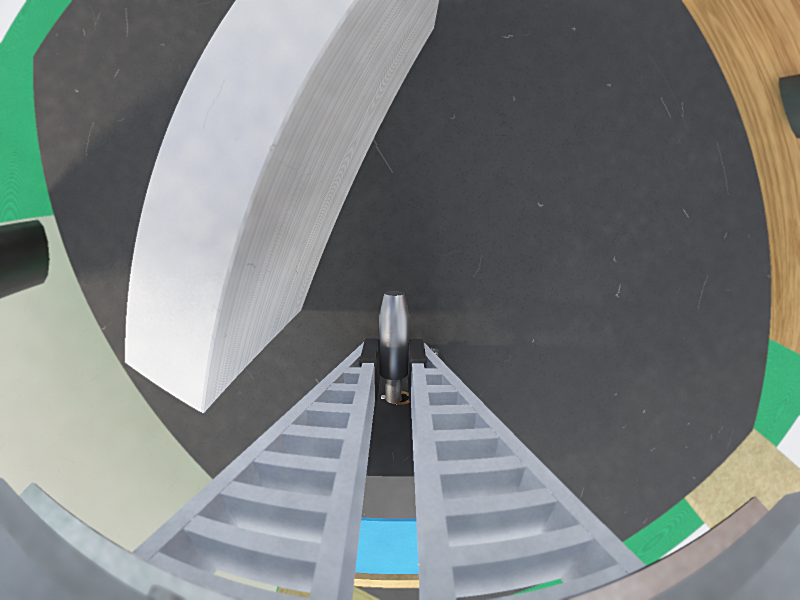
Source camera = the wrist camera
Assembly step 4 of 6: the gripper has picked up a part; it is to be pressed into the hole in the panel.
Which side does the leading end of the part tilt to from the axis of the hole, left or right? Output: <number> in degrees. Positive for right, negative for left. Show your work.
Leading end at (393, 400)
30 mm back along its center line: (394, 318)
If it were straight, that would be at (393, 318)
The difference has a component of 0.3 px right
At about 3.26 px/mm, that's 0.3 / 3.26 = 0.1 mm
Its rear end leans asin(0.1 / 30) = 0° that way
Answer: 0
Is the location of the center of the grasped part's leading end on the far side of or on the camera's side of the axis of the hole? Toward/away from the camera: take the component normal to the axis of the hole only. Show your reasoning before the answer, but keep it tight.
Leading end at (393, 400), hole at (400, 397)
Gap along the axis ≈ 0.2 mm
Pushed straight in, it lands at (393, 401)
Its miss has a component of 3.6 px towards the camera
Scale that way ≈ 1.56 px/mm
Offset = 3.6 / 1.56 = 2.3 mm
Answer: Camera's side
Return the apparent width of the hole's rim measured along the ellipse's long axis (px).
17
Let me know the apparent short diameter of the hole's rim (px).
9
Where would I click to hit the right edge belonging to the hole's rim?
(408, 397)
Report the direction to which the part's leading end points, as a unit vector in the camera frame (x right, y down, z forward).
[-0.01, 0.97, 0.26]
